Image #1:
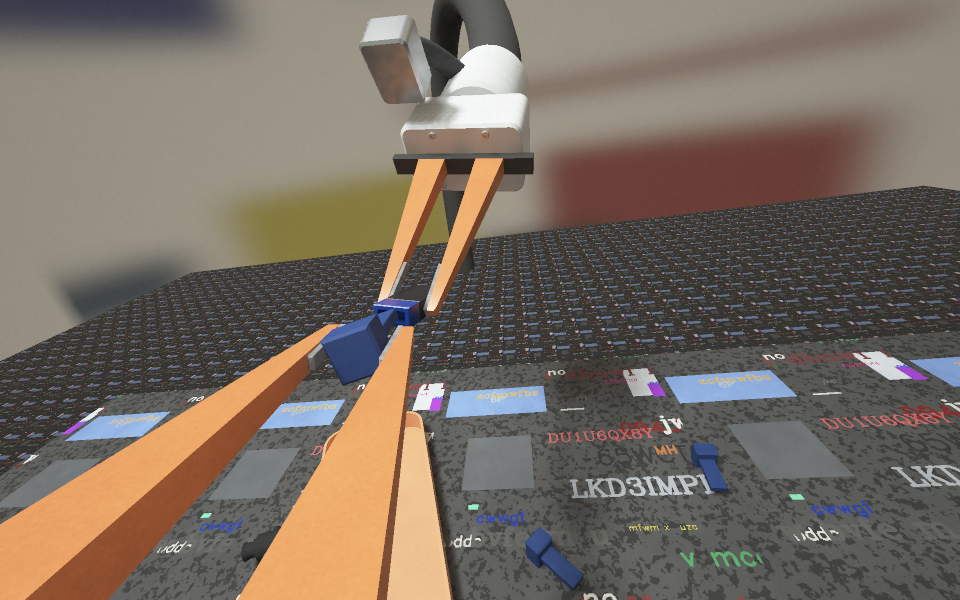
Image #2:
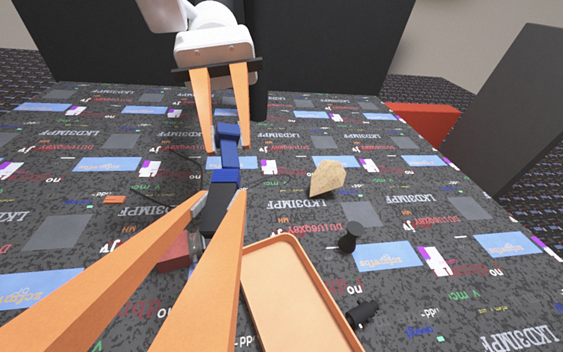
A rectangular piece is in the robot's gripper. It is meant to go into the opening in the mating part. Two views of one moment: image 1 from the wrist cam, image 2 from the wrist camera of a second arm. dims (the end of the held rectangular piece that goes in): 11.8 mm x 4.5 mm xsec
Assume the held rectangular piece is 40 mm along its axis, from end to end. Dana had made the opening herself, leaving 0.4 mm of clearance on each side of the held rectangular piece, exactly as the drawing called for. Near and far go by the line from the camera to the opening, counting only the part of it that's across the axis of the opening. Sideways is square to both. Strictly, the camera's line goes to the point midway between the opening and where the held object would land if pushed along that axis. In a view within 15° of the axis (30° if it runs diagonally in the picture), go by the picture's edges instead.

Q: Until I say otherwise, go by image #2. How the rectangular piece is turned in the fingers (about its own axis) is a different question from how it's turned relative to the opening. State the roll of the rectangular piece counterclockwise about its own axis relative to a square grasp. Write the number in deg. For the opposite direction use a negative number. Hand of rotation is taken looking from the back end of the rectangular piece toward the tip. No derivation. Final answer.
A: +22
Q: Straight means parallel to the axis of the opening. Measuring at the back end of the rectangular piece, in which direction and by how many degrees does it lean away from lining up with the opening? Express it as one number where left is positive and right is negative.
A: +13°
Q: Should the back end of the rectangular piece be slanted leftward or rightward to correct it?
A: It should be slanted rightward.
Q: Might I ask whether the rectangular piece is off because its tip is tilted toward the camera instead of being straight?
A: Yes
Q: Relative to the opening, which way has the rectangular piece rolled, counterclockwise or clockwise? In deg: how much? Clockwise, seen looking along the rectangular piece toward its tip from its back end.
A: counterclockwise, 22 degrees
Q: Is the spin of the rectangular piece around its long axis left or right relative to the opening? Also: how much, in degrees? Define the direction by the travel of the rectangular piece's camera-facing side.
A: right, 22 degrees
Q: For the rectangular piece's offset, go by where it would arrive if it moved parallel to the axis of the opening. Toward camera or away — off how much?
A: 0.8 mm toward the camera.
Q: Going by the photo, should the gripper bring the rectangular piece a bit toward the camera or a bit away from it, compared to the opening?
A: A bit away from the camera, 0.8 mm.
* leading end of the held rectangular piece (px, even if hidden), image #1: [384, 317]
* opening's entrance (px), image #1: [391, 316]
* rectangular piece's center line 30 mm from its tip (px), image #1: [363, 344]
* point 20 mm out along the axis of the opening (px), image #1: [366, 331]
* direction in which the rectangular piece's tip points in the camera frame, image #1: [-0.01, -0.27, 0.96]
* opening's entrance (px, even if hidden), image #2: [227, 172]
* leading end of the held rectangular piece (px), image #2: [231, 169]
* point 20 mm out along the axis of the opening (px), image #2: [232, 150]
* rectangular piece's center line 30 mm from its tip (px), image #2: [227, 139]
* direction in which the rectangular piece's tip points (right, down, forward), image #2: [0.23, 0.76, -0.60]
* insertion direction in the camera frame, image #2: [-0.01, 0.81, -0.59]
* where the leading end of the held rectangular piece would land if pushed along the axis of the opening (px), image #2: [230, 172]
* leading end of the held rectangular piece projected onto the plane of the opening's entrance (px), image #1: [387, 315]
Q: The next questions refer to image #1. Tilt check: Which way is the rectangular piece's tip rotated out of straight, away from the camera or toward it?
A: The tip is rotated 11° away from the camera.
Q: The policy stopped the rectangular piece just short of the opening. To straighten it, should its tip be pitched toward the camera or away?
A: Its tip should be pitched toward the camera.
